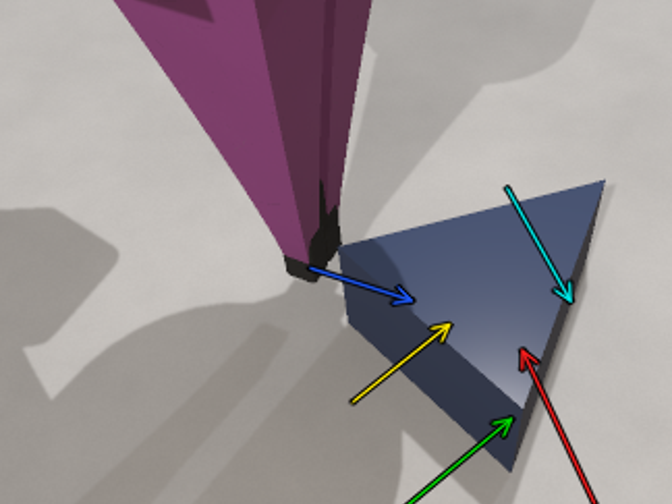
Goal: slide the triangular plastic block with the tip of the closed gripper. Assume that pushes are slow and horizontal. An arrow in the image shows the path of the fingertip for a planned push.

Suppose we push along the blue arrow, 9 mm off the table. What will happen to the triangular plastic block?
It slides, and turns counterclockwise by about 5° (seen from above).
